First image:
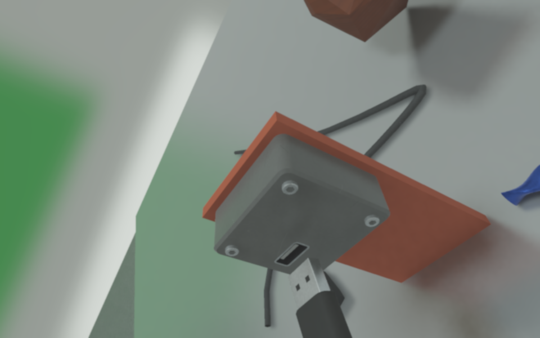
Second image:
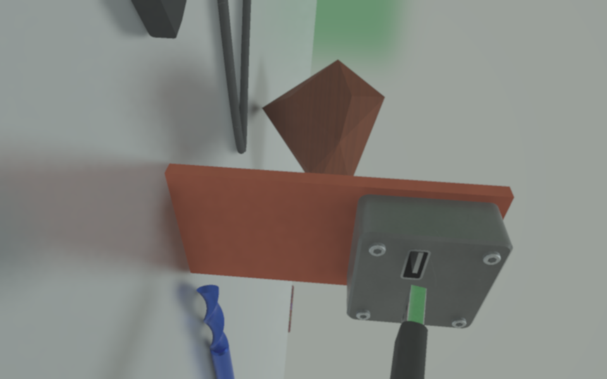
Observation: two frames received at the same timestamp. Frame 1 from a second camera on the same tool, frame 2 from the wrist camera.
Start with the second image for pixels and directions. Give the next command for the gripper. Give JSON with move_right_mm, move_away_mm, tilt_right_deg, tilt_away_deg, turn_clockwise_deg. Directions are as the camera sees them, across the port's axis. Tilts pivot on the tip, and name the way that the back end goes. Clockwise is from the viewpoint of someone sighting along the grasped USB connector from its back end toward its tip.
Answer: {"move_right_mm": 1.4, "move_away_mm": -4.6, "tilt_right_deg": 11, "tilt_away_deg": 1, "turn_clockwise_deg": 0}
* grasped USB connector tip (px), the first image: (302, 267)
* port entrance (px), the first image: (291, 254)
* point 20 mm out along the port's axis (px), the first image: (298, 309)
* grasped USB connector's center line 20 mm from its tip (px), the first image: (323, 328)
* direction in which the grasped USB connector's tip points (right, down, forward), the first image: [-0.25, -0.71, 0.66]
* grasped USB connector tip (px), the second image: (414, 297)
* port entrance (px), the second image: (415, 265)
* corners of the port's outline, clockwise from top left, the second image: (410, 250), (428, 252), (419, 278), (402, 277)
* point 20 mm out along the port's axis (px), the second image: (423, 326)
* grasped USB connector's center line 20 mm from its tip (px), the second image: (407, 363)
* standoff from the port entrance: 8.0 mm
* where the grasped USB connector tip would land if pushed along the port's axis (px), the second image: (411, 274)
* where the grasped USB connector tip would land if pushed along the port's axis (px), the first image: (299, 247)

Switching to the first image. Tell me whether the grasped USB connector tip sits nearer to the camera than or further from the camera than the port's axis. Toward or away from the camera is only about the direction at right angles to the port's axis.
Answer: nearer
